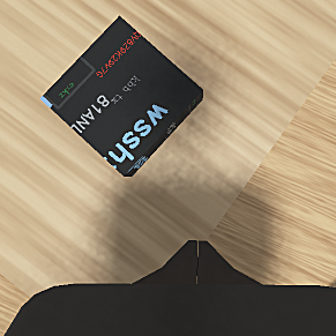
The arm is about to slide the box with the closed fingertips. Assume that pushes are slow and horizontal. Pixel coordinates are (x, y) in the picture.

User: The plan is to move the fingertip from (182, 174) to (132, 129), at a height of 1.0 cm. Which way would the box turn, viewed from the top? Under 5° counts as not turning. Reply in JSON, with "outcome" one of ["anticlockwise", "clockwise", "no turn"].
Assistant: {"outcome": "clockwise"}
